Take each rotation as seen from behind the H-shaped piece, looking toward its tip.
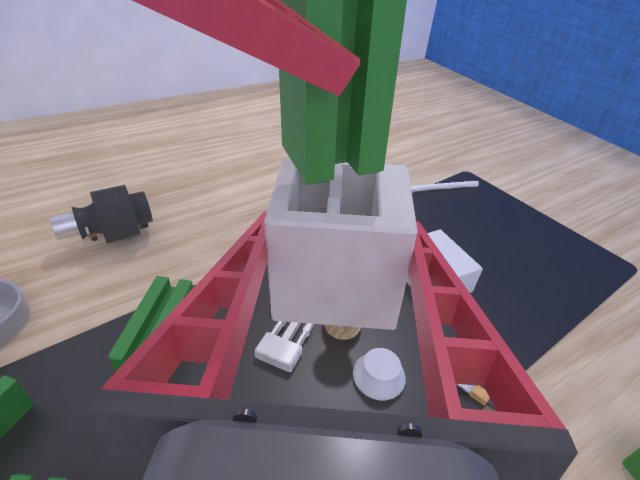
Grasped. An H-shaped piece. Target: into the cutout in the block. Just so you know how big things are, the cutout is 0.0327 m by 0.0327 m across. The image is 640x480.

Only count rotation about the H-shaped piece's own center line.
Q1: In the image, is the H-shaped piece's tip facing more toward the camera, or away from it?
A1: away

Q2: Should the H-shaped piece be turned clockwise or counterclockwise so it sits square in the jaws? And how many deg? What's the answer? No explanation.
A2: 25 deg clockwise
